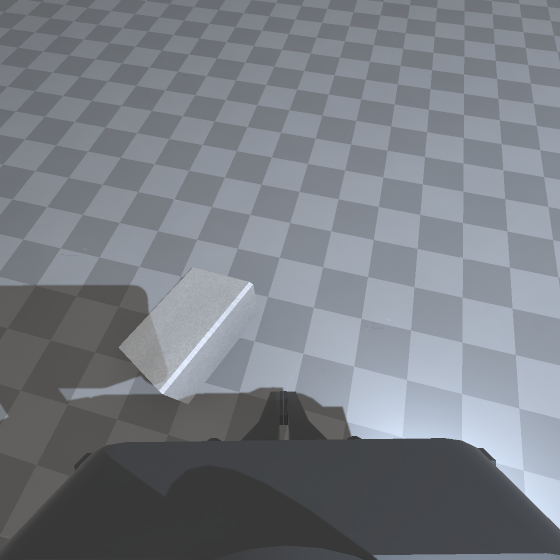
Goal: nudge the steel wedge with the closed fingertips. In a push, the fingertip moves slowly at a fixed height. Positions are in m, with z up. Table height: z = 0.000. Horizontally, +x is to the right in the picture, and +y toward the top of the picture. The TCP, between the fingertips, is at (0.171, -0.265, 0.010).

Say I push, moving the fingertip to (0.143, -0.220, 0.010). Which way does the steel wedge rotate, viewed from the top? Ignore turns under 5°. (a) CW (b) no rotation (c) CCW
c

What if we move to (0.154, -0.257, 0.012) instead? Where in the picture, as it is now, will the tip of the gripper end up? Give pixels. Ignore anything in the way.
(242, 374)
